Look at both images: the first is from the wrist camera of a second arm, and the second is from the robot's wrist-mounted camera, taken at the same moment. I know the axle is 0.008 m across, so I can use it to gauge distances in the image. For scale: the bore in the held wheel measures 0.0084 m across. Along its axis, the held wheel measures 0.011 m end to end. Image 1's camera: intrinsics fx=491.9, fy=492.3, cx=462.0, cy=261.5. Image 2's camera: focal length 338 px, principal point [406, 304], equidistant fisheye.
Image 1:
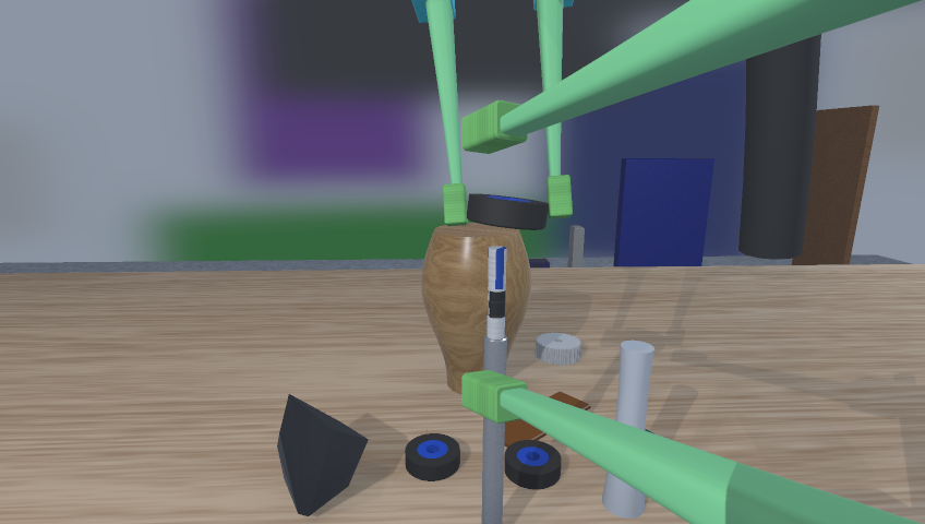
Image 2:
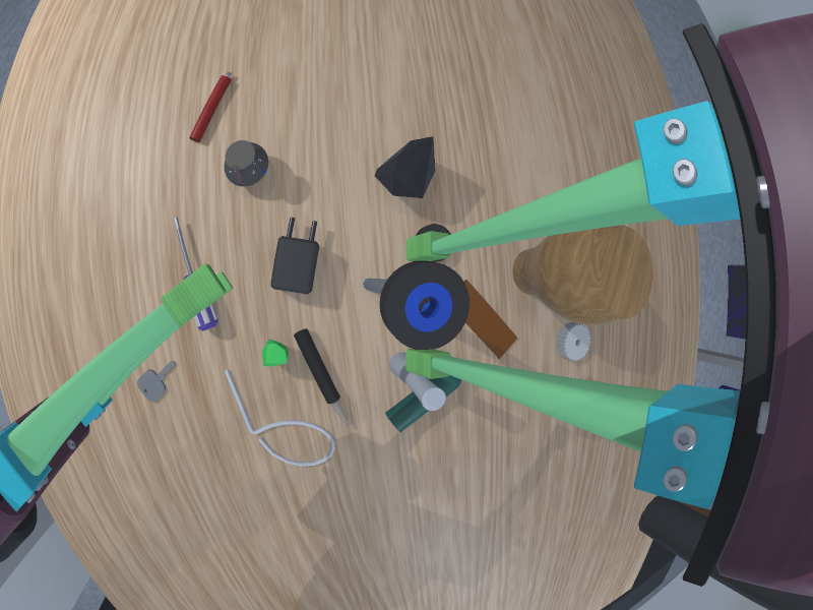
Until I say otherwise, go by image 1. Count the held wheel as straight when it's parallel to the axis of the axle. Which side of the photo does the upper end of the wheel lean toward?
The right.
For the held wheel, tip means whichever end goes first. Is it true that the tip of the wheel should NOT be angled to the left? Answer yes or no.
yes
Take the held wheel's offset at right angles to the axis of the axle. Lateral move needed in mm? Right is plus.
-3.3 mm
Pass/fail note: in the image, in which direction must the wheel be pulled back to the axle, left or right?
Left
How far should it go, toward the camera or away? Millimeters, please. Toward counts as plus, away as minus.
-0.9 mm
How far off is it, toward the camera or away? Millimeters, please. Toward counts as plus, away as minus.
+0.9 mm
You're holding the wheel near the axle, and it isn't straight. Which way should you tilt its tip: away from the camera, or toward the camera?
away
